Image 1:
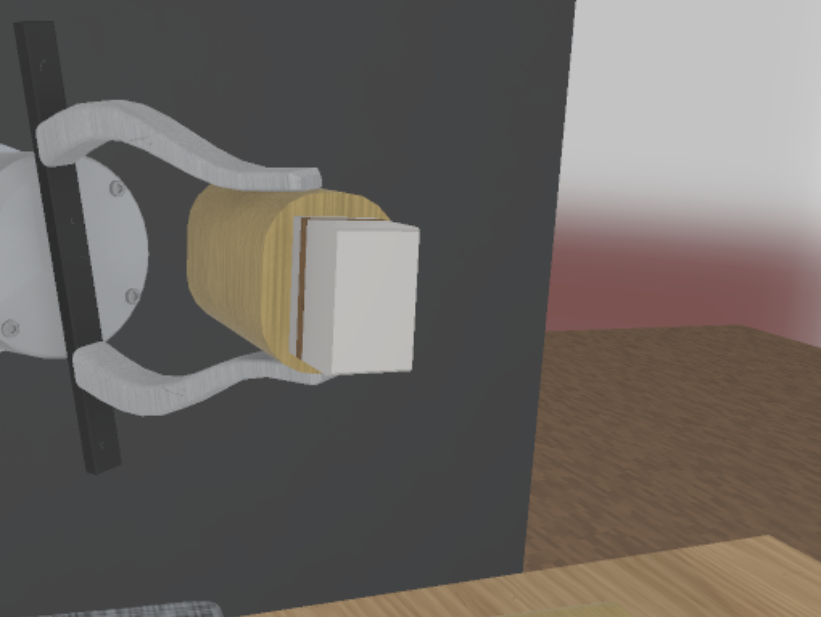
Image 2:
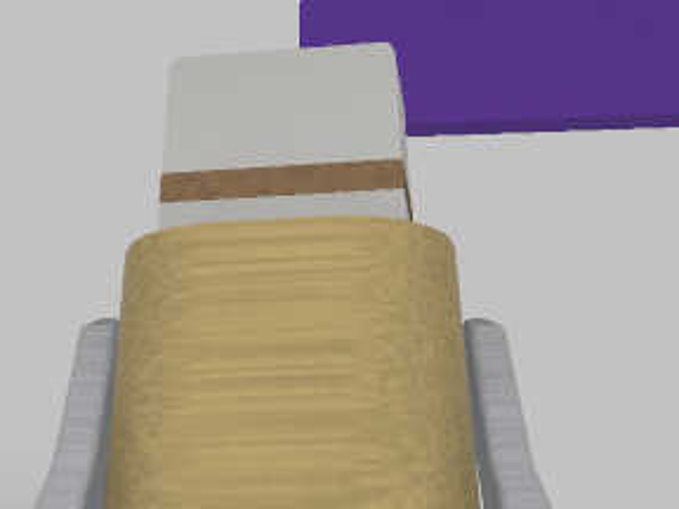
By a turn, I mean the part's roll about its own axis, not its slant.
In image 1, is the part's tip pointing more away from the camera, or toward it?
Toward
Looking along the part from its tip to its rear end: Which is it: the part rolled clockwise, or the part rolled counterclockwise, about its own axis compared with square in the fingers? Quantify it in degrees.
9 degrees clockwise
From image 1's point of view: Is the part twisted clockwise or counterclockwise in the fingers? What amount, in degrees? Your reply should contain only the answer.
9 degrees clockwise
